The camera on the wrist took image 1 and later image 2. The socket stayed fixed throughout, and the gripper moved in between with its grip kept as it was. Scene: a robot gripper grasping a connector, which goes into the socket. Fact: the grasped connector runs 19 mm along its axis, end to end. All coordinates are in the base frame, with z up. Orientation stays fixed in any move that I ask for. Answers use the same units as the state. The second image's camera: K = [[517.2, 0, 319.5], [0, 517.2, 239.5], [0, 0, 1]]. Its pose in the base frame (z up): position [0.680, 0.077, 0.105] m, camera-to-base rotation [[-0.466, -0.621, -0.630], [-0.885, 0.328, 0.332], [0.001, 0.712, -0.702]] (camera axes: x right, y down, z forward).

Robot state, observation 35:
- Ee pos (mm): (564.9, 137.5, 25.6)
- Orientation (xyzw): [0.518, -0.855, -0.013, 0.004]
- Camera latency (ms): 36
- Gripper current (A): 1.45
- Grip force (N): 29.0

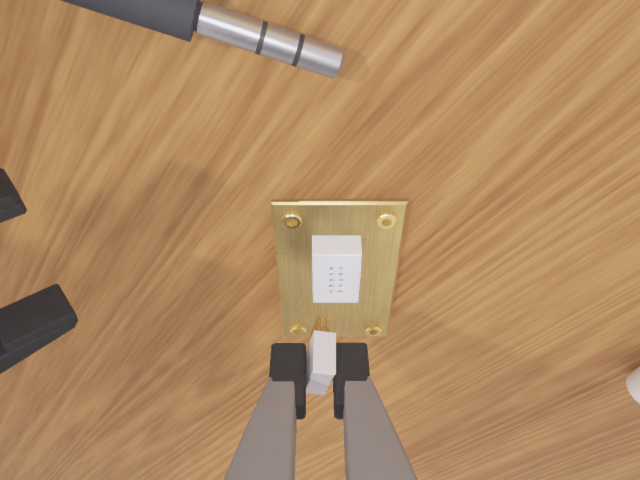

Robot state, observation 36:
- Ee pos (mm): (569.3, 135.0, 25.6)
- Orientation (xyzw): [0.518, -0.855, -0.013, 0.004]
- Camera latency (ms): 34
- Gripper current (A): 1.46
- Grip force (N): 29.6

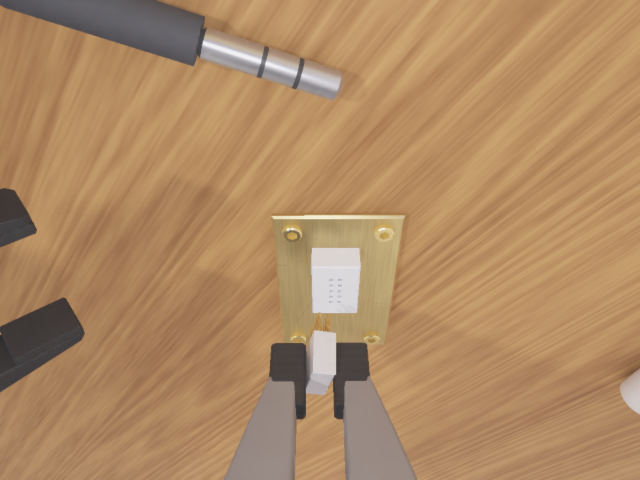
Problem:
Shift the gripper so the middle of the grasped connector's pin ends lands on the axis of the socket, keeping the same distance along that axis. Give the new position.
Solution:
(572.2, 128.4, 25.6)
